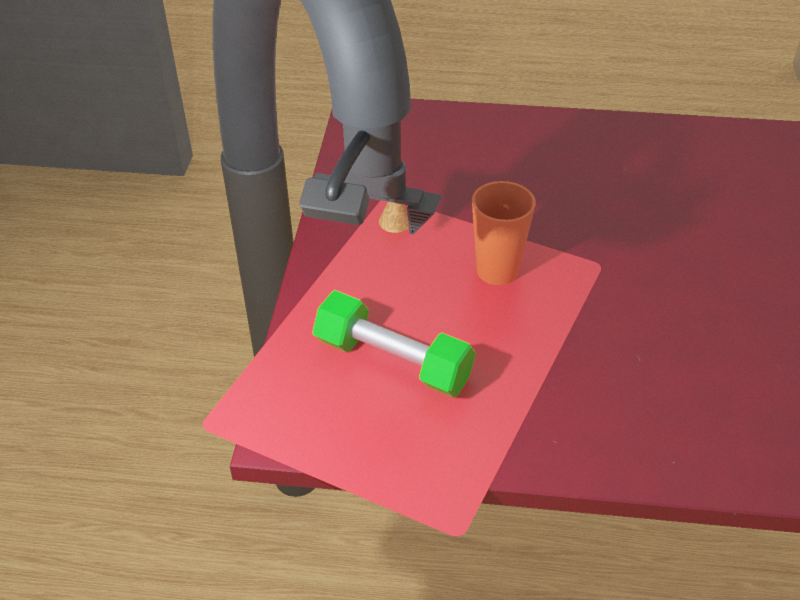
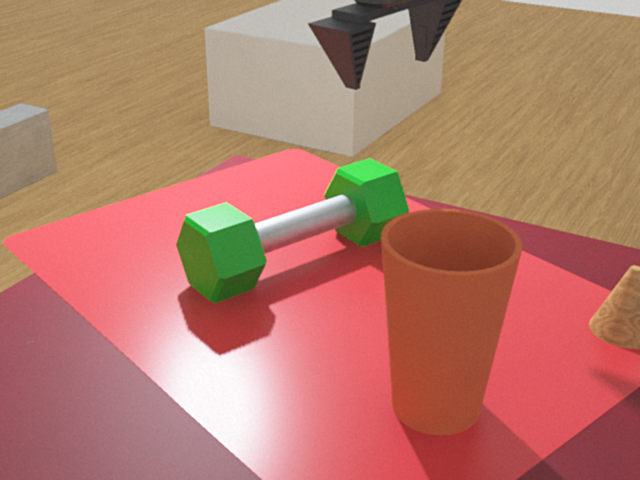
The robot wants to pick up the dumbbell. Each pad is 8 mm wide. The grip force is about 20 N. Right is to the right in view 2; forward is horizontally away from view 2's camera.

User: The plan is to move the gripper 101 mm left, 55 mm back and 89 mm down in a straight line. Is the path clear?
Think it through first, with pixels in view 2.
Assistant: Path of the gripper's tip: [389, 73] to [242, 220]
Height above the table: 153 mm to 65 mm
Nothing is in the way.
Answer: Yes
